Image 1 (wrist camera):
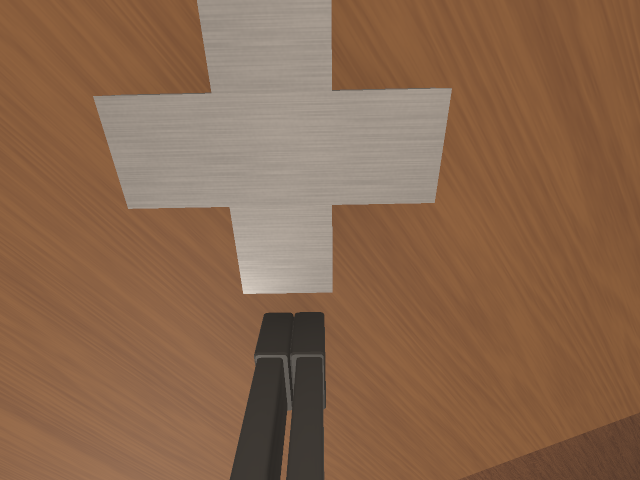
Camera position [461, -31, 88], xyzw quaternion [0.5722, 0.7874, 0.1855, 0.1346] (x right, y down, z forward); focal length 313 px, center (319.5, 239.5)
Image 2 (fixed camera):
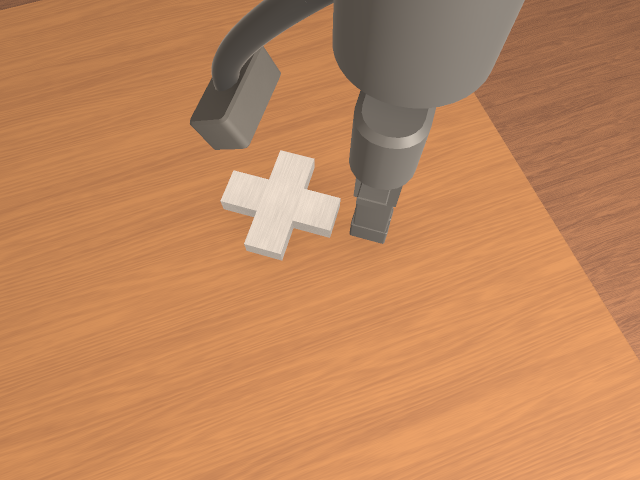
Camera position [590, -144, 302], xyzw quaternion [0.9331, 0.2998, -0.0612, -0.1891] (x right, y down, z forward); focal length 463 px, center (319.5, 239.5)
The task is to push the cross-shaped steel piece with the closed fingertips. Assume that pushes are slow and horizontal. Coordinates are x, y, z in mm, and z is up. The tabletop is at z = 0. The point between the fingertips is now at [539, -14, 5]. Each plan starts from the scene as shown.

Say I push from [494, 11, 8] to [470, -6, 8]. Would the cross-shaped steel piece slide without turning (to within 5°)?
No

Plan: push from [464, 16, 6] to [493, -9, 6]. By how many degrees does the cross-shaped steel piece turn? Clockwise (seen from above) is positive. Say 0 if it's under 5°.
21

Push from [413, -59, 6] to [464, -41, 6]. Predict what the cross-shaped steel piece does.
It slides along with almost no turn.

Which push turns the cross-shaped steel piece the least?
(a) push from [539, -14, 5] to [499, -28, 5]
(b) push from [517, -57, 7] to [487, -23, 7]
(a)

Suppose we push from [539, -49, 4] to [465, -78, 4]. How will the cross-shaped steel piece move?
It slides, and turns clockwise by about 50° (seen from above).

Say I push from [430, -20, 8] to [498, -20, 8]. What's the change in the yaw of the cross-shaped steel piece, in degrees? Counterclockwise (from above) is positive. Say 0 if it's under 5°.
-38

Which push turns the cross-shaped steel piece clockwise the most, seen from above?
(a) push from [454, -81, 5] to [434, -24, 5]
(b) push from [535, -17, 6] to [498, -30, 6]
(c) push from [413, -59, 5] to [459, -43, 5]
(a)

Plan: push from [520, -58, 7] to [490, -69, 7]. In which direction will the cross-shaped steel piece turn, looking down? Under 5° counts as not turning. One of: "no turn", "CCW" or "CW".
CW

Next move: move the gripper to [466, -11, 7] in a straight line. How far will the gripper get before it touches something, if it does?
About 15 mm

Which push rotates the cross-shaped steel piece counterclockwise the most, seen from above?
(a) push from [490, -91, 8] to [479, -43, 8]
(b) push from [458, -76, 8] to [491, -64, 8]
(b)
